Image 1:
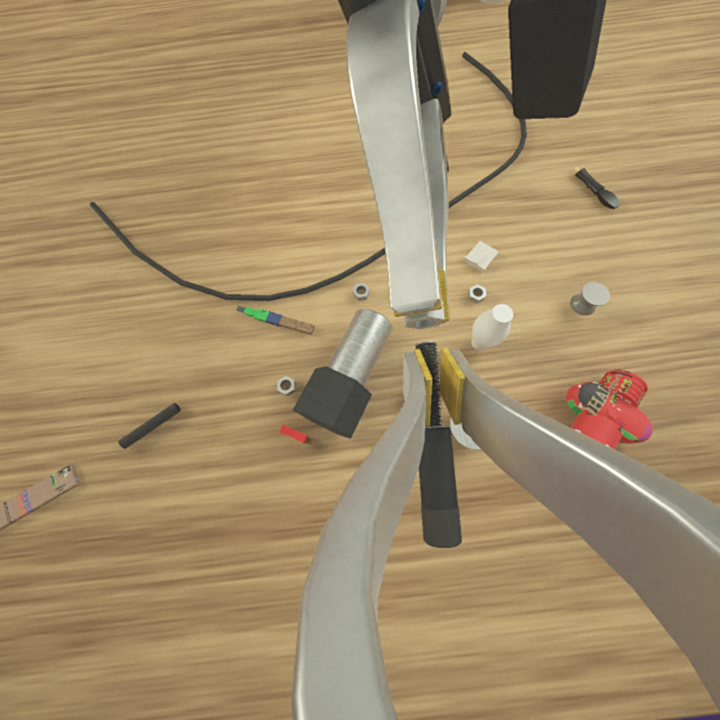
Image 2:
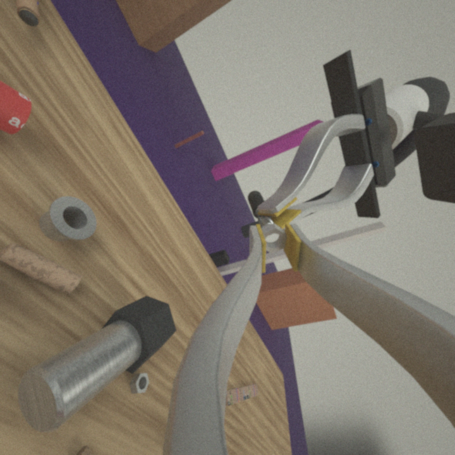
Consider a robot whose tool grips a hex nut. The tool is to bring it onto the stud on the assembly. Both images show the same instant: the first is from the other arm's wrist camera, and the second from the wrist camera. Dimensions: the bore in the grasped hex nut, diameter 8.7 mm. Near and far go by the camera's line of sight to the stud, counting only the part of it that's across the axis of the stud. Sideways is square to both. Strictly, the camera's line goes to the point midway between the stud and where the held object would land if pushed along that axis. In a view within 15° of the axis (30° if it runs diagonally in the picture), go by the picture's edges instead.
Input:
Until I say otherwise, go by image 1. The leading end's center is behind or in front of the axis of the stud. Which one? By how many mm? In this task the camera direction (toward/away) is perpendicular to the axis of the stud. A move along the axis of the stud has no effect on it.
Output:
behind, 0.1 mm
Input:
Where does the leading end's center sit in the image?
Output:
(424, 323)
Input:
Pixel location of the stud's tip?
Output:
(425, 343)
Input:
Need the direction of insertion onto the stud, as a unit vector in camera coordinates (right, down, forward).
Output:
[0.05, 0.98, -0.18]
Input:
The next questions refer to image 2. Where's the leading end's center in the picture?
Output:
(271, 235)
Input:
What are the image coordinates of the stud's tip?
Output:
(268, 229)
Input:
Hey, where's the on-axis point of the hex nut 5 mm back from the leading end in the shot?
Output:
(272, 239)
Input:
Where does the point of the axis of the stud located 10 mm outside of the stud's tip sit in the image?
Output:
(272, 237)
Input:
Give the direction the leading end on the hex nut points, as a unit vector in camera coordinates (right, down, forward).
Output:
[-0.01, -0.42, 0.91]
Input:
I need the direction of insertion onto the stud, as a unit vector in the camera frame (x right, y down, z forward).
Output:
[-0.01, -0.42, 0.91]
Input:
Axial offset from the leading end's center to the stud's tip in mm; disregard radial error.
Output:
7.2 mm
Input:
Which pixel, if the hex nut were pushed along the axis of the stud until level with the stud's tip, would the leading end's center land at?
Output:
(268, 229)
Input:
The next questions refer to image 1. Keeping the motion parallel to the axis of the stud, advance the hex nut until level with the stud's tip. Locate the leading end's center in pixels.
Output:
(425, 343)
